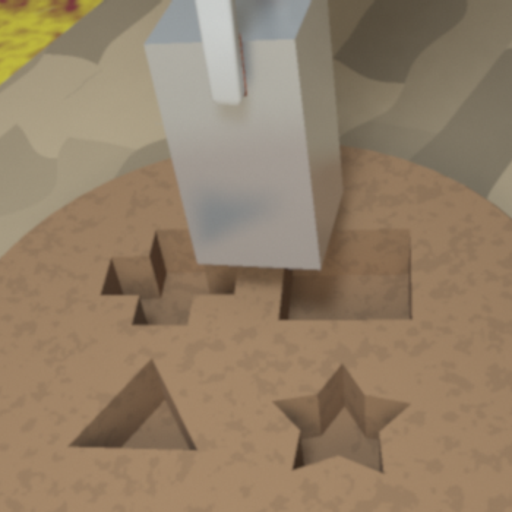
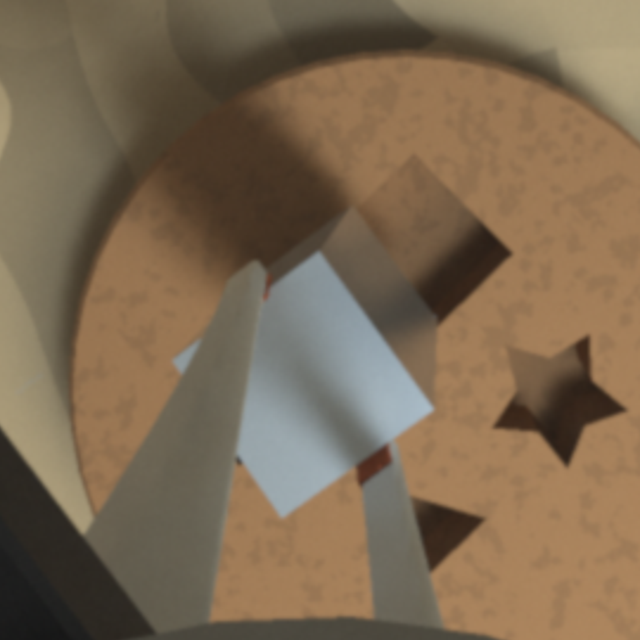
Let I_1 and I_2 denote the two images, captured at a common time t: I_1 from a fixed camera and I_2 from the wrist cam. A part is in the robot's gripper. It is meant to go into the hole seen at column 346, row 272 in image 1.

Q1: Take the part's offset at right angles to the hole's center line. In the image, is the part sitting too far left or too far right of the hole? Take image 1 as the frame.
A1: Left
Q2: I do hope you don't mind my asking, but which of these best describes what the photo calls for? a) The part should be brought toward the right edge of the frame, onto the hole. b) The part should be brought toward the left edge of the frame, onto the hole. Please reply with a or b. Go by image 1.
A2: a
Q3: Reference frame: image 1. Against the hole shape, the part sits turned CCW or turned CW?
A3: CW
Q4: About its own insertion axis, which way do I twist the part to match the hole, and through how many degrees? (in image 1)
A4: Counterclockwise, through 7.6 degrees.
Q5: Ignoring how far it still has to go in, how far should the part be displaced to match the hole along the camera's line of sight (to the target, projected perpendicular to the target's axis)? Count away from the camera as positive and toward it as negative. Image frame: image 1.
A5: -7.7 mm
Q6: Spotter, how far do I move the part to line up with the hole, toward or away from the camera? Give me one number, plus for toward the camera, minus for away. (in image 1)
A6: +7.7 mm
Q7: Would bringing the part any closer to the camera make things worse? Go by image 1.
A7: No
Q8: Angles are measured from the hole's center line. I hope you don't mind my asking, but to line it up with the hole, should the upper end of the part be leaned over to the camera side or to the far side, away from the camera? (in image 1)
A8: Camera side
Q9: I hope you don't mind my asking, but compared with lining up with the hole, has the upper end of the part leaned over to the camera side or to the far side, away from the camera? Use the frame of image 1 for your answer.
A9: Far side
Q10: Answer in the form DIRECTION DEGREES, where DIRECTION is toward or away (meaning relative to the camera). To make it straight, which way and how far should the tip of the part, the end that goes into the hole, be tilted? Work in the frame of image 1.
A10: away 4.1
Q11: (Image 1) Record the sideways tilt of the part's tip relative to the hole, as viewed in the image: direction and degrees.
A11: Right, 1.6°
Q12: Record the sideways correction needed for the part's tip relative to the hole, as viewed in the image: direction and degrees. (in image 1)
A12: Left, 1.6°
